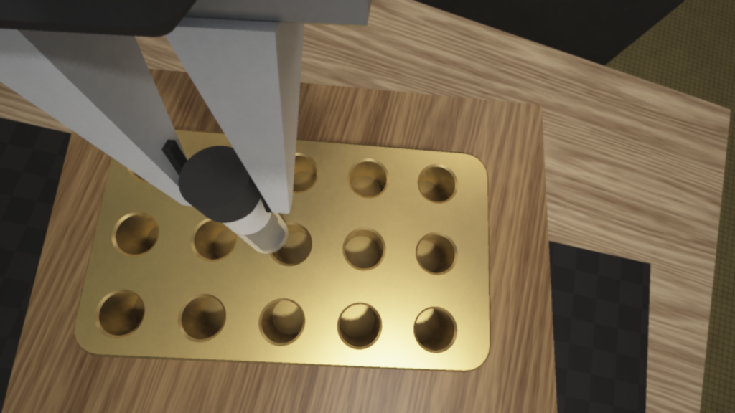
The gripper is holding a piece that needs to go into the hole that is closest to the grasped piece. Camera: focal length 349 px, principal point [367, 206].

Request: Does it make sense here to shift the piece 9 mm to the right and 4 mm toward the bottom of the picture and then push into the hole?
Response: No. Tilt the piece's back end 5 degrees to the right and 10 degrees toward the bottom of the picture, pivoting on its tip. Then make that move, and push it straight in.
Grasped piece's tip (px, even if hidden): [269, 235]
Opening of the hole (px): [290, 244]
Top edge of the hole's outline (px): [290, 224]
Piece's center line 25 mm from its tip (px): [250, 215]
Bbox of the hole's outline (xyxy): [269, 224, 309, 263]
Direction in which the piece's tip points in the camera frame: [0.01, 0.37, 0.93]
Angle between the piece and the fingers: 13 degrees
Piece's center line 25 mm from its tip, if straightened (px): [255, 226]
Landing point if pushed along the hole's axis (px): [270, 235]
